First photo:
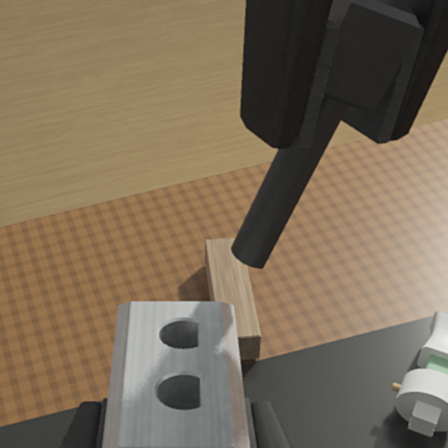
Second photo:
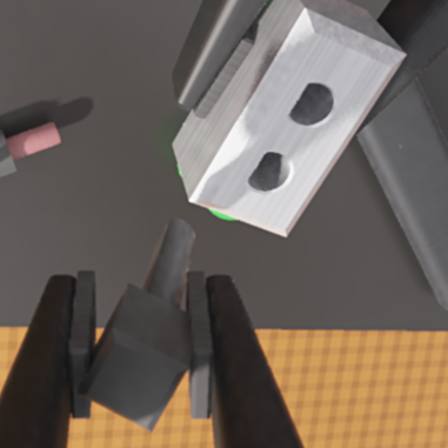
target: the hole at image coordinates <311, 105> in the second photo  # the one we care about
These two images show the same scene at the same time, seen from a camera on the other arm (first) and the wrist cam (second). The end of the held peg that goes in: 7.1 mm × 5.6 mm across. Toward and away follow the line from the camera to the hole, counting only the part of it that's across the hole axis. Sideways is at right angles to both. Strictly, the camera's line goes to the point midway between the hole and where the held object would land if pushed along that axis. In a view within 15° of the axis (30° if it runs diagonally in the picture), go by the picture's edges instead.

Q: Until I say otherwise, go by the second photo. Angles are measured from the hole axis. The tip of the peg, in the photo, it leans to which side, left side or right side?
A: right
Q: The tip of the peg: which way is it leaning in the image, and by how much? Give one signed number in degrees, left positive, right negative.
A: -9°
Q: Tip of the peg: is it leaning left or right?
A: Right.
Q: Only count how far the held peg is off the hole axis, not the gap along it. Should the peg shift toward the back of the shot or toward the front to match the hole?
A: Toward the front
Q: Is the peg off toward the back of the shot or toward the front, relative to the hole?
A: Toward the back
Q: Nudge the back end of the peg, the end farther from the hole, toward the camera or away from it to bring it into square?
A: Away from it
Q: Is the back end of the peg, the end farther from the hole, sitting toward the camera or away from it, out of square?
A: Toward the camera
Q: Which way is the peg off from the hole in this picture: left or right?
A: left
